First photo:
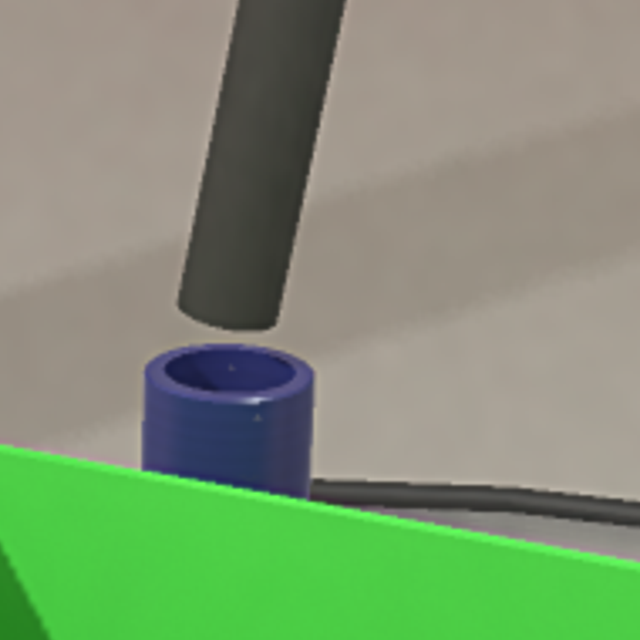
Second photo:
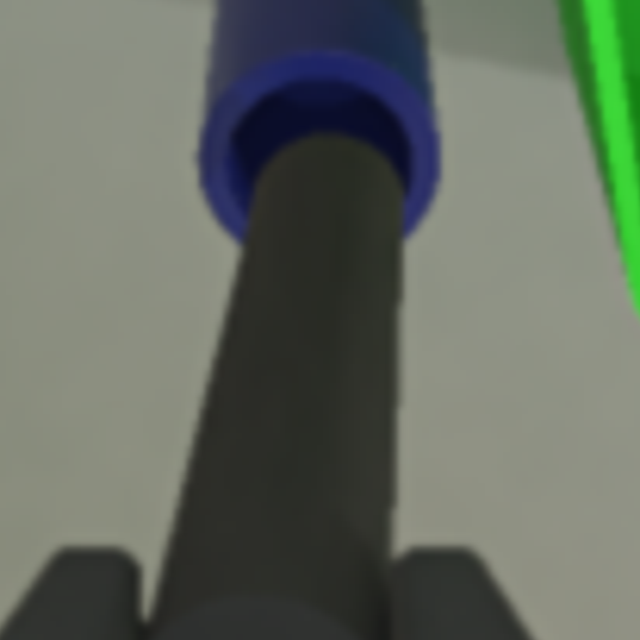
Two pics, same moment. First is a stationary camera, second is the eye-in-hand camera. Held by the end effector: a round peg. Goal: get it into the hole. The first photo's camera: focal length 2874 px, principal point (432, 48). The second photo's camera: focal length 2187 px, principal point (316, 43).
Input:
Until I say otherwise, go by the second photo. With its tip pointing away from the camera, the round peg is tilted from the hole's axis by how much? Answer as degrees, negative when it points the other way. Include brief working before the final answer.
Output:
If it were straight, the round peg would be seen about 27° from end-on
It's seen about 18° from end-on
Its rear end leans 27 - 18 = 9° towards the camera, so its tip points away from the camera
So: +9
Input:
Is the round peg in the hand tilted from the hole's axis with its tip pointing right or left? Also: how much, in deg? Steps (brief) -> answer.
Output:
Tip at (329, 208)
50 mm back along its center line: (300, 417)
If it were straight, that would be at (332, 512)
The difference has a component of 31.8 px left
At about 13.41 px/mm, that's 31.8 / 13.41 = 2.4 mm
Its rear end leans asin(2.4 / 50) = 3° that way, so its tip points right
So: Right, 3°
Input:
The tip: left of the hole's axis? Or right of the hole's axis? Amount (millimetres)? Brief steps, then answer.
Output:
Tip at (329, 208), hole at (319, 165)
Gap along the axis ≈ 9.1 mm
Pushed straight in, it lands at (328, 167)
Its miss has a component of 9.1 px right
Scale that way ≈ 10.0 px/mm
Offset = 9.1 / 10.0 = 0.9 mm
So: Right, 0.9 mm
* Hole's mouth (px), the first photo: (230, 370)
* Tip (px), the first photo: (227, 311)
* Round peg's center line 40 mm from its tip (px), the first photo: (282, 46)
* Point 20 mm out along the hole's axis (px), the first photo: (235, 236)
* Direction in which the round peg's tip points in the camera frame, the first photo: [-0.21, 0.94, 0.25]
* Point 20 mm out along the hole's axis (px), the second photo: (319, 261)
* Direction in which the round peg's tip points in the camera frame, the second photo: [0.05, -0.23, 0.97]
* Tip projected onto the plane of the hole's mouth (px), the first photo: (225, 371)
